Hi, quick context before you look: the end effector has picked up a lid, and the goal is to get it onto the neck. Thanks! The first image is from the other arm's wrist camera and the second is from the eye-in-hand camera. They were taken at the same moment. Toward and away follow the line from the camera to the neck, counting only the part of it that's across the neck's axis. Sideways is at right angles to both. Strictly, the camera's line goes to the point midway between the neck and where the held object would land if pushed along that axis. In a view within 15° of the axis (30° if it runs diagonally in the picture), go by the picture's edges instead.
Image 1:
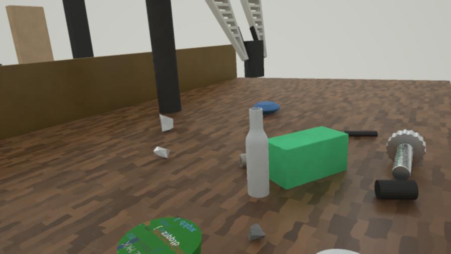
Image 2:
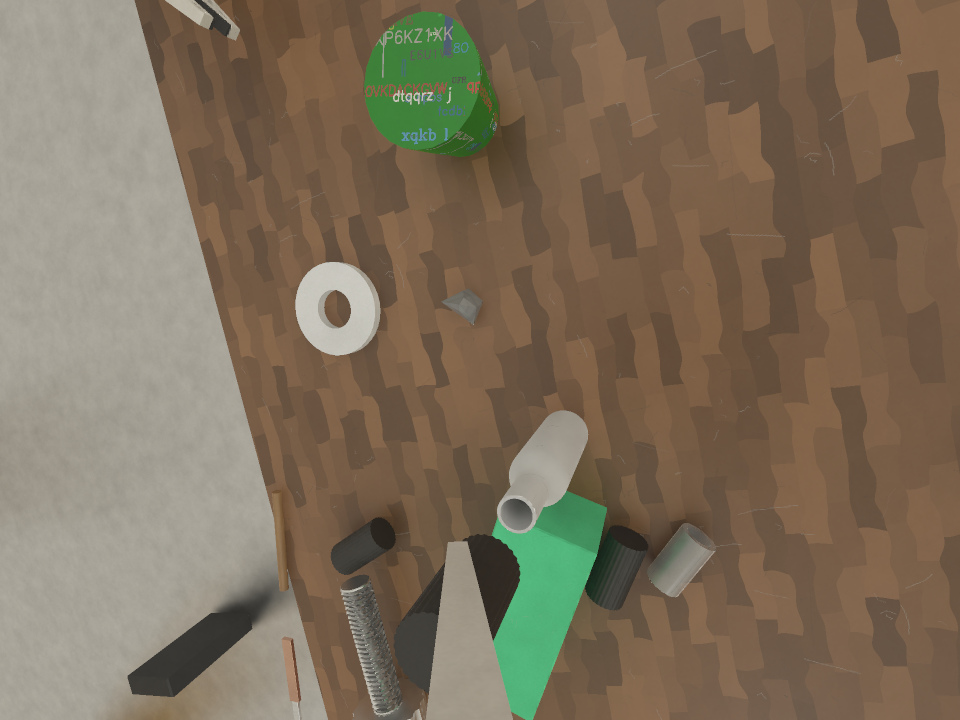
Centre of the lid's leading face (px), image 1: (254, 76)
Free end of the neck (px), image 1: (255, 108)
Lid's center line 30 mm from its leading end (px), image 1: (253, 41)
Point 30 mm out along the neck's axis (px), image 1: (254, 76)
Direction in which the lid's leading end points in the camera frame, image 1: [0.06, 0.96, 0.27]
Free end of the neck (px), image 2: (516, 514)
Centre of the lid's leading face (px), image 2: (486, 567)
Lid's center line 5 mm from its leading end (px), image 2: (479, 578)
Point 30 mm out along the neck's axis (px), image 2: (484, 567)
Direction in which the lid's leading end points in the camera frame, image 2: [0.32, -0.15, 0.93]
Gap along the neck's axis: 29.7 mm
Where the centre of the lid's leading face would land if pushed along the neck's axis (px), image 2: (517, 514)
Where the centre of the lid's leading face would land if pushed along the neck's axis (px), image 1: (255, 108)
